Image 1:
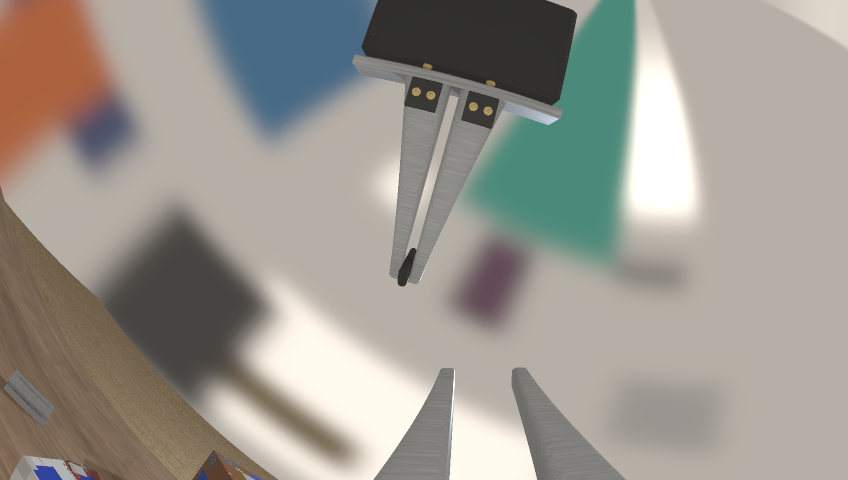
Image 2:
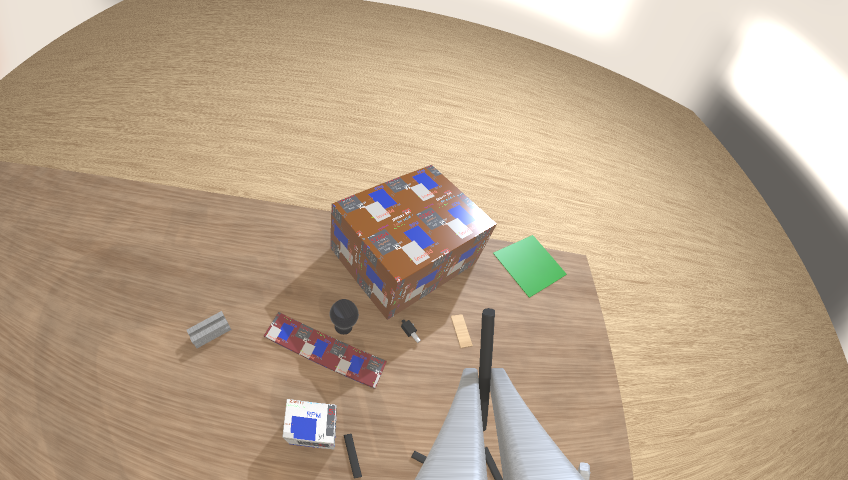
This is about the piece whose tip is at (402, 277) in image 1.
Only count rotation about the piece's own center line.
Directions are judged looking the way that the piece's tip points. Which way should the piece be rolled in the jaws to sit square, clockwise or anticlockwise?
Anticlockwise
